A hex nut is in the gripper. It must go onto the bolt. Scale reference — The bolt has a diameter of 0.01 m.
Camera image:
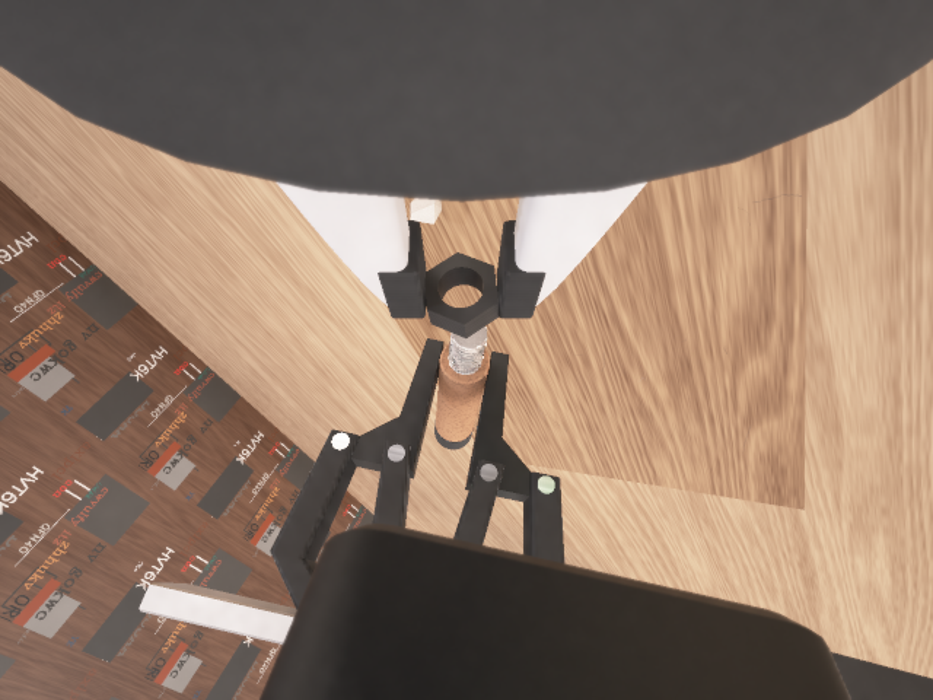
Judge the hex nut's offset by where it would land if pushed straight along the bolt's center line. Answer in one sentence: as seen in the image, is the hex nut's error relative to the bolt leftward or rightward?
Its error is leftward.
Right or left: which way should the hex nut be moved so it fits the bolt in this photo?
right
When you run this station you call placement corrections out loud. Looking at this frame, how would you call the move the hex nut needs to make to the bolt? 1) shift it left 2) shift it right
2
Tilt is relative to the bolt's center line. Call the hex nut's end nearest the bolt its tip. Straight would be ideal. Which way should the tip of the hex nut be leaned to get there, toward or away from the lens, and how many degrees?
Toward the lens, 8.3°
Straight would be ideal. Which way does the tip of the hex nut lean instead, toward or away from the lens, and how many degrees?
Away from the lens, 8.3°
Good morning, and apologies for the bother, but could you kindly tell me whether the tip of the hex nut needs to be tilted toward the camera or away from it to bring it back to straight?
Toward
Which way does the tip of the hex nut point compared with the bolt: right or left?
Right
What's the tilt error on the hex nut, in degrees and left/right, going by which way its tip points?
6.5° right
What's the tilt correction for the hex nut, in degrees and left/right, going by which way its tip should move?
6.5° left
